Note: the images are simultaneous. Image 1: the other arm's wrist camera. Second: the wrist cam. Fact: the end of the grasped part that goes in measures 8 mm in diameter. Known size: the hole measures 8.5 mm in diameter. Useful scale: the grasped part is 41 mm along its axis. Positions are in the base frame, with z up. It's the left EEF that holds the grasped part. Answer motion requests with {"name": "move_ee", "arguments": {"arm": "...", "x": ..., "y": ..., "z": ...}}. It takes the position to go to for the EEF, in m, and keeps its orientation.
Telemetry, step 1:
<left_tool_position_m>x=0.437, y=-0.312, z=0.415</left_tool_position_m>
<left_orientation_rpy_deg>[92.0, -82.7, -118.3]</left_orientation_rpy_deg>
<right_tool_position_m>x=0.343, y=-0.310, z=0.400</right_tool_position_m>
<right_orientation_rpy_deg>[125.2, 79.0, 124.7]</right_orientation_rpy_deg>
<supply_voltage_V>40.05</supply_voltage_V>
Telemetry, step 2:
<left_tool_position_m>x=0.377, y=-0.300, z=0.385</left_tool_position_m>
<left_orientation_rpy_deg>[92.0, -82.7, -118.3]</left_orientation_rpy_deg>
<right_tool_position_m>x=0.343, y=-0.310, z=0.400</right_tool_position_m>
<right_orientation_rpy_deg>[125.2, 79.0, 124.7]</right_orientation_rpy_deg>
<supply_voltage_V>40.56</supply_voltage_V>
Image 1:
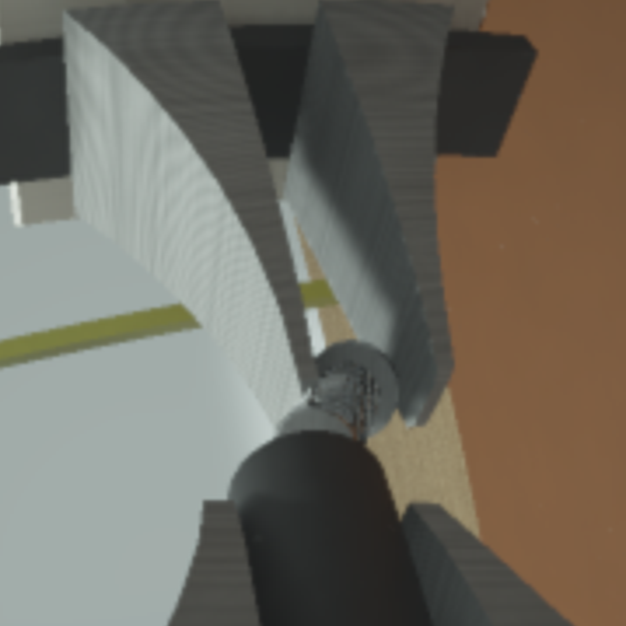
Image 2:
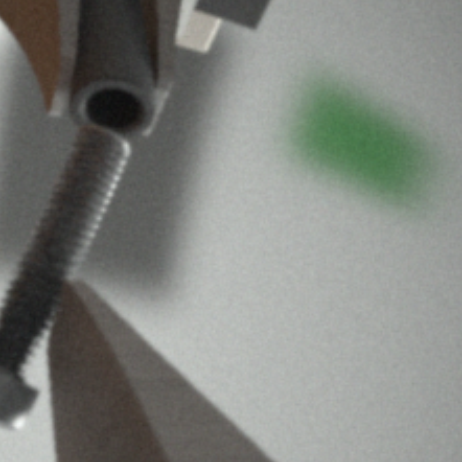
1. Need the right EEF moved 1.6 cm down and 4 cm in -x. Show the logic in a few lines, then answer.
Now at x=0.343, y=-0.310, z=0.400
Move by x=-0.040, y=0.000, z=-0.016
x: 0.343 - 0.040 = 0.303
y: -0.310 + 0.000 = -0.310
z: 0.400 - 0.016 = 0.384
=> {"name": "move_ee", "arguments": {"arm": "right", "x": 0.303, "y": -0.310, "z": 0.384}}
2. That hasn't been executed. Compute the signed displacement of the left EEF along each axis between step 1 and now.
x=-0.060, y=0.012, z=-0.030
